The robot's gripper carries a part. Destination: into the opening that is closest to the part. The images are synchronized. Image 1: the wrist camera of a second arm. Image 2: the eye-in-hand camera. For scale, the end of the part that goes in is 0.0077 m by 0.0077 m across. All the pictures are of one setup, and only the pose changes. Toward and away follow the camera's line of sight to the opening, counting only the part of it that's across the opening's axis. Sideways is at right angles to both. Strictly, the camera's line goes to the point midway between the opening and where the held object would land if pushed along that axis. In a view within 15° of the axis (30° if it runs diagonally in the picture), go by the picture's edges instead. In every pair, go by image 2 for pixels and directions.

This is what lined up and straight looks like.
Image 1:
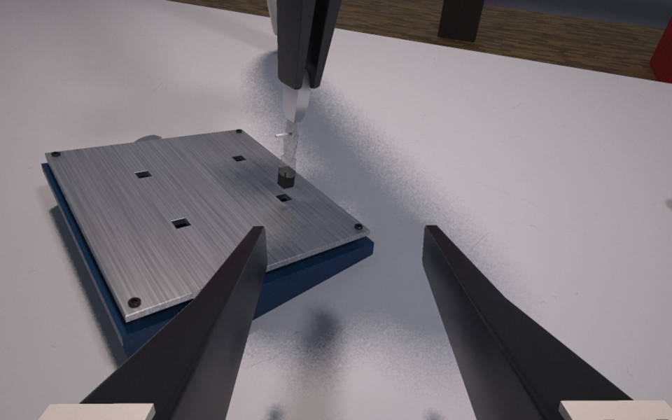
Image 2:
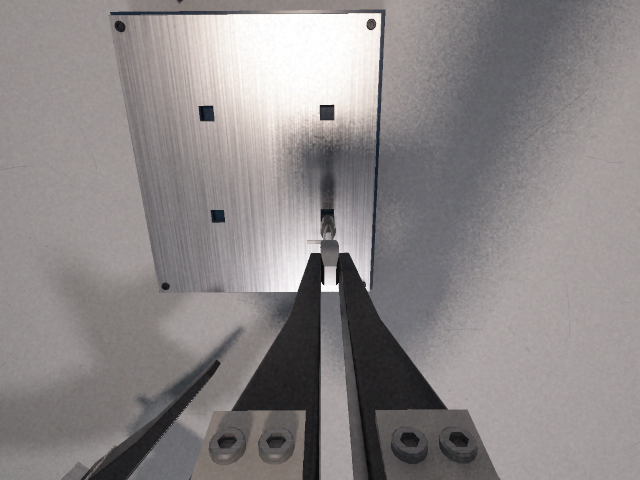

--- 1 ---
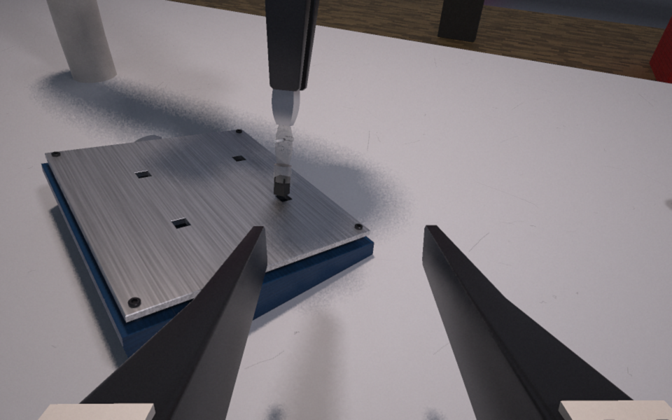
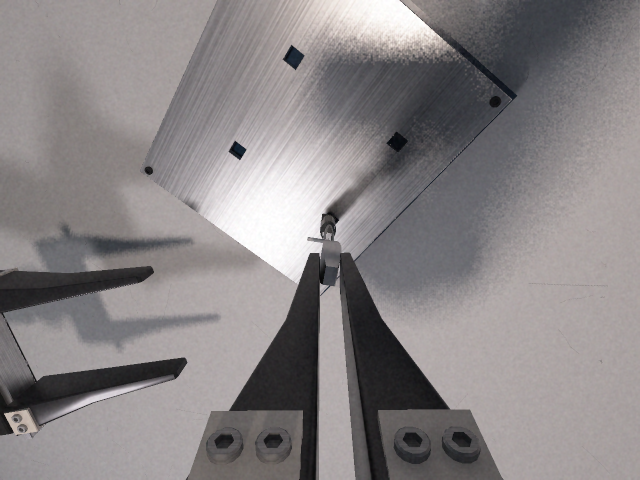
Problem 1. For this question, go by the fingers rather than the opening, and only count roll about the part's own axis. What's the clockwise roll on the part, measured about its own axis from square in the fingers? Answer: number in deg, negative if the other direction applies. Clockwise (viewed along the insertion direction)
+10
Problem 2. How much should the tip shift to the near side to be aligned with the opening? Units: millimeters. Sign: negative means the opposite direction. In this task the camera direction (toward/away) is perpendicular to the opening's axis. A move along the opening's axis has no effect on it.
-1.0
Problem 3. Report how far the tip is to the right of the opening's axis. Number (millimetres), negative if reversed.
-1.5
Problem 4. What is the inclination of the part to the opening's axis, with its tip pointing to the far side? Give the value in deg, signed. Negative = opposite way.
+11
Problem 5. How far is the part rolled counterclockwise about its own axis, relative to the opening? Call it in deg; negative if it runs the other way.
+27

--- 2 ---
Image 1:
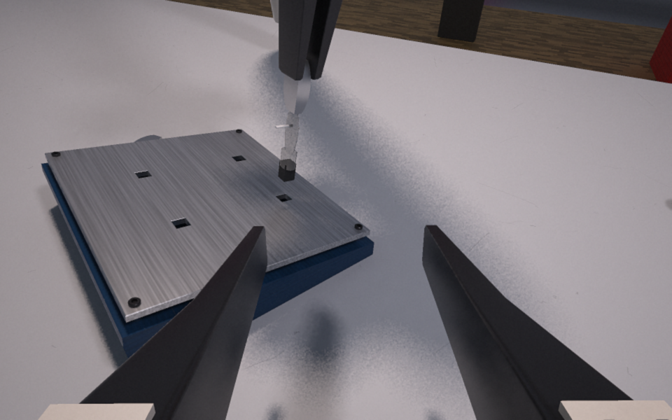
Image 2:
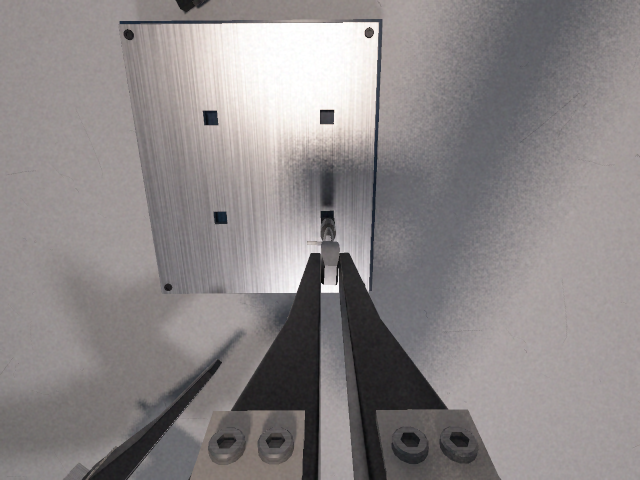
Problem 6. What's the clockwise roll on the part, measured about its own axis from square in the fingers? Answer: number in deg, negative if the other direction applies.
+3
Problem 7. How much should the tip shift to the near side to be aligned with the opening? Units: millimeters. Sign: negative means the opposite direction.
-0.1
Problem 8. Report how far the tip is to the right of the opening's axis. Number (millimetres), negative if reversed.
0.0
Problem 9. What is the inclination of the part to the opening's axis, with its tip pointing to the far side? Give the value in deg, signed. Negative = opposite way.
0
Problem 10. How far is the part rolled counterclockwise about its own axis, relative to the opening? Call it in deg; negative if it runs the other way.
-3

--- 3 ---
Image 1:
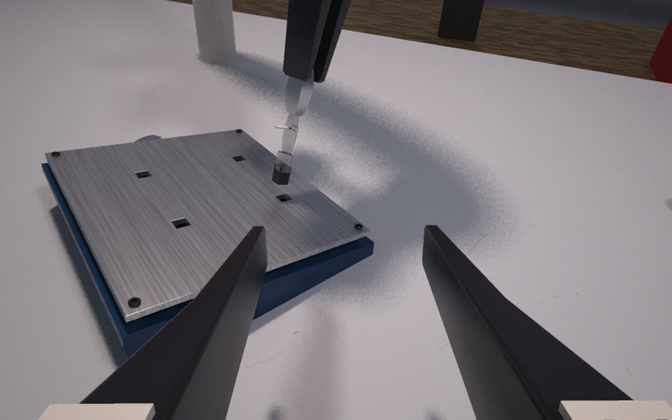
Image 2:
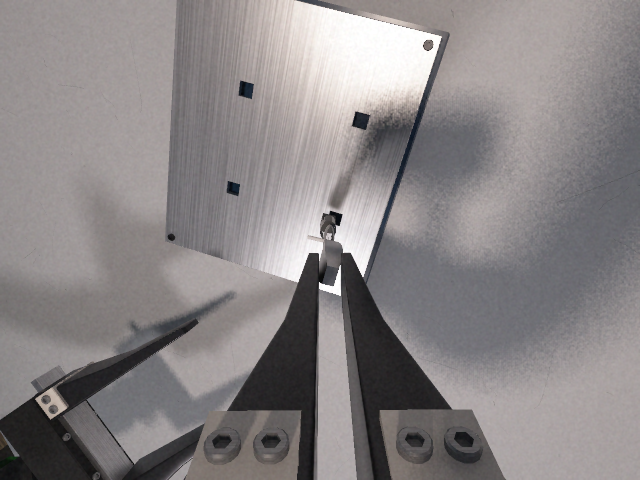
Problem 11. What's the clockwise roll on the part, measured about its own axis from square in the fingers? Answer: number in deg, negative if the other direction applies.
+15
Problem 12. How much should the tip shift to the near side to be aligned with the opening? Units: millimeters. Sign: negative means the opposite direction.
-1.5
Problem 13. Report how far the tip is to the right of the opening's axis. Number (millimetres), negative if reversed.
-3.5
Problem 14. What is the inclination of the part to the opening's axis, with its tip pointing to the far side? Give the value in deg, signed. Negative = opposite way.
+7
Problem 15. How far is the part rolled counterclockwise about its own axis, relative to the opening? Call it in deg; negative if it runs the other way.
-1
